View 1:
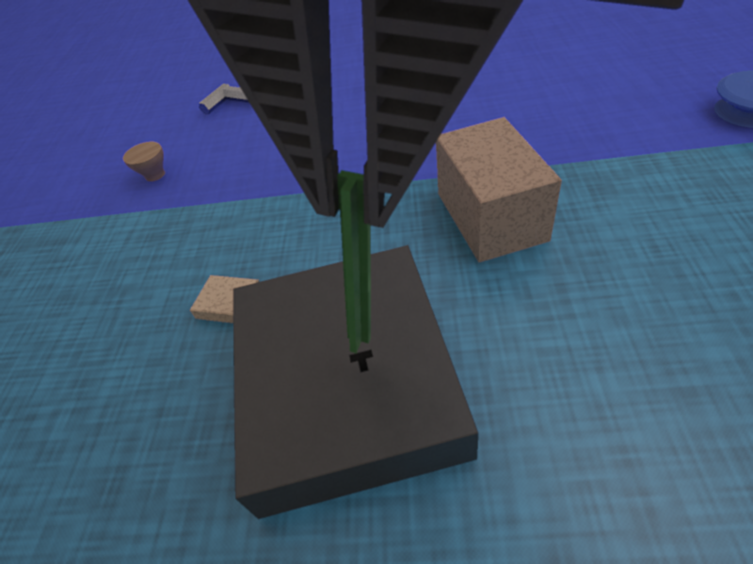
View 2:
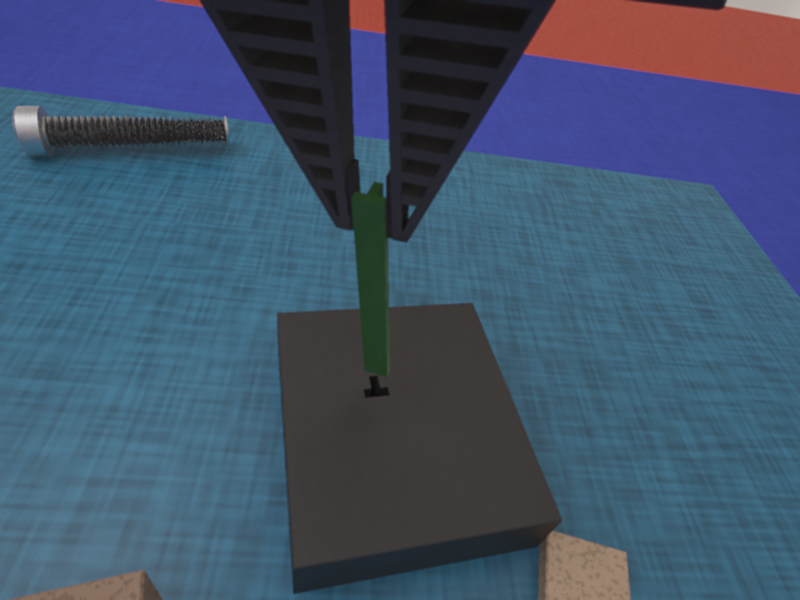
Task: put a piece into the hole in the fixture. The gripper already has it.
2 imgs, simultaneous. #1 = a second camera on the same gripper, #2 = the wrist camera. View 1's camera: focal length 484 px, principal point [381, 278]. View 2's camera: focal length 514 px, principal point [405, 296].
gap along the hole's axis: 12.0 mm
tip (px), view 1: [356, 343]
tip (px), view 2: [379, 364]
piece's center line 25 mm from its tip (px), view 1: [355, 295]
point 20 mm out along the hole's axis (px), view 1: [352, 329]

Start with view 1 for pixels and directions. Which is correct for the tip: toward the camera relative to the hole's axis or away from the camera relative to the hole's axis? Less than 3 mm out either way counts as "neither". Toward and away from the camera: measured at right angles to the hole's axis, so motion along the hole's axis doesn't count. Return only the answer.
neither
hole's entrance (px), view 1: [362, 361]
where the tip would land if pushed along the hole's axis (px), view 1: [362, 362]

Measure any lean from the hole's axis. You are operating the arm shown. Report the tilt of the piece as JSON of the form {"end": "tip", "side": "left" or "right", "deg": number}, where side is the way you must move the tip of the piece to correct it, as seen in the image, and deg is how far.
{"end": "tip", "side": "right", "deg": 8}

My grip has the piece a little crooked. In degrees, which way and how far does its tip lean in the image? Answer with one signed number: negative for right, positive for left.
8°

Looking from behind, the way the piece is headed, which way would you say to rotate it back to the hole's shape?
Counterclockwise.

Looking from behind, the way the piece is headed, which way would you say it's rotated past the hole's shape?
Clockwise.
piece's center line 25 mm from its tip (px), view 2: [377, 313]
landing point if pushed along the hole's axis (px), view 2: [375, 385]
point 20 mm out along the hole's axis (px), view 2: [382, 349]
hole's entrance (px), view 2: [375, 386]
